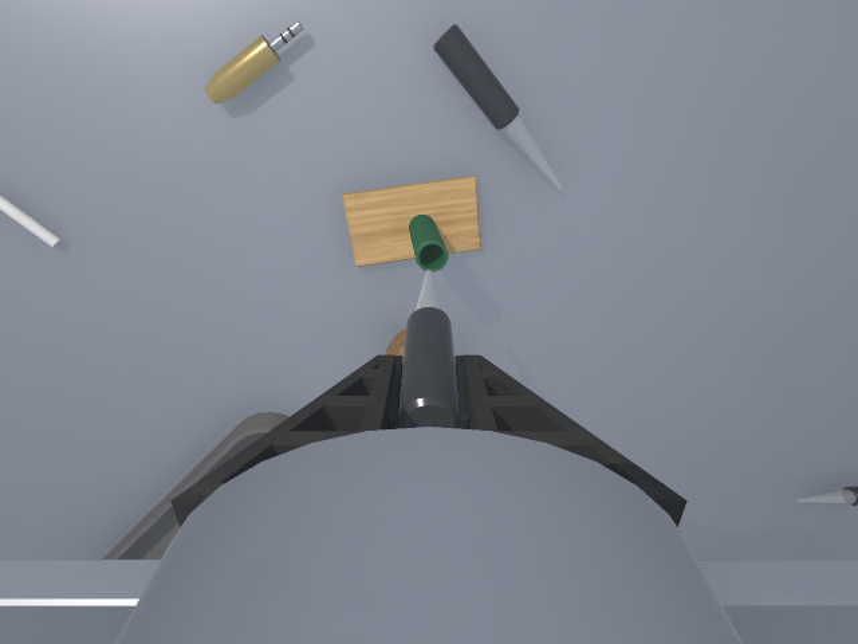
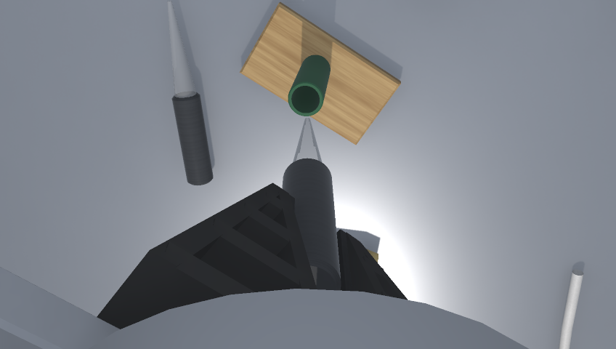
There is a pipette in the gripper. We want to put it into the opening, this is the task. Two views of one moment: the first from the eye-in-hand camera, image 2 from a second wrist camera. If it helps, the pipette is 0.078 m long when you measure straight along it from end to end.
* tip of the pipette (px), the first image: (429, 272)
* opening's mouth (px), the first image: (432, 256)
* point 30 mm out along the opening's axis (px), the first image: (442, 287)
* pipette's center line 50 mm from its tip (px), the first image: (429, 348)
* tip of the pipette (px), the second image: (307, 120)
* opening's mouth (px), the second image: (305, 99)
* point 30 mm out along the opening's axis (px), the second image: (294, 131)
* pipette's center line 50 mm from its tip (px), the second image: (307, 204)
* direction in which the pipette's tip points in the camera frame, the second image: [0.00, -0.46, 0.89]
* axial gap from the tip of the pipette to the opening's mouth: 16 mm
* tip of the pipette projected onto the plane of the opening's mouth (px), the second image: (312, 104)
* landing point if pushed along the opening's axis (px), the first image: (424, 257)
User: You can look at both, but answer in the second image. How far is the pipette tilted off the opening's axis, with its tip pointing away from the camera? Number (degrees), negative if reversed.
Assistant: -1
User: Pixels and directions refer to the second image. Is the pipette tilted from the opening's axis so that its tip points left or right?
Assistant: left
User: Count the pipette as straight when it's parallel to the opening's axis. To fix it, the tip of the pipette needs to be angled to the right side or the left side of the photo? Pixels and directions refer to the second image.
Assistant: It needs to be angled to the right side.
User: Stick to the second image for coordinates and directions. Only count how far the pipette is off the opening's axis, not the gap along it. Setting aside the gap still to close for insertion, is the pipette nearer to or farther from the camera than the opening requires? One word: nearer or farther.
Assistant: farther
